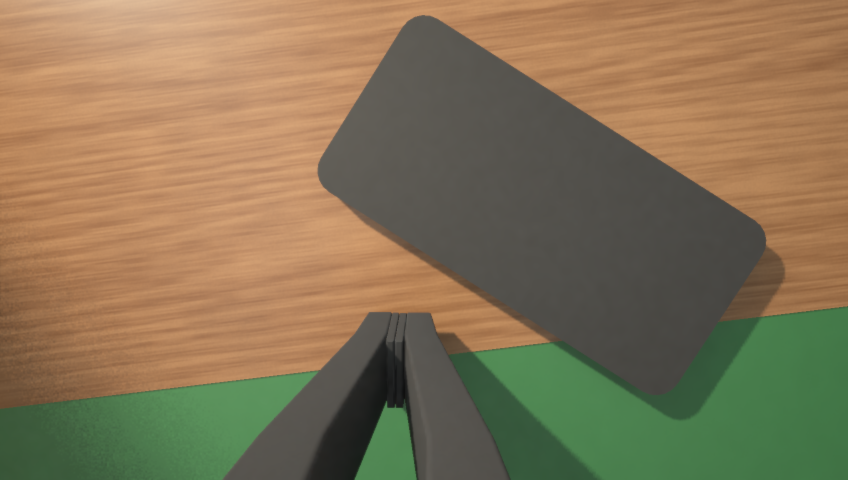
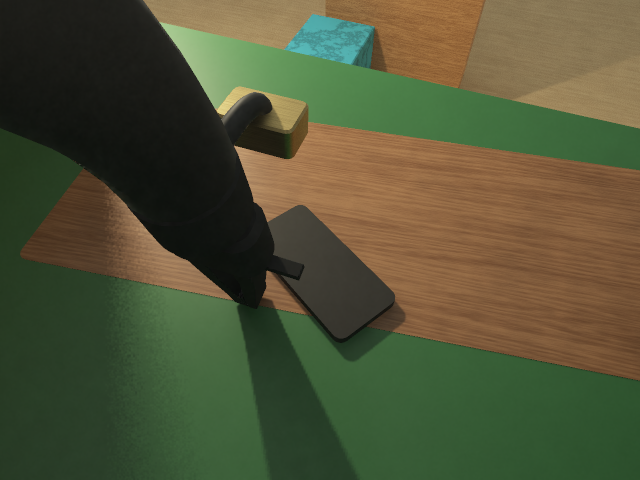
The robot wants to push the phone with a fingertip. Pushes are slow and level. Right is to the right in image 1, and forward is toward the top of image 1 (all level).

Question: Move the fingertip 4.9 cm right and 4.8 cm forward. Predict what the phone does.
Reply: It slides along with almost no turn.
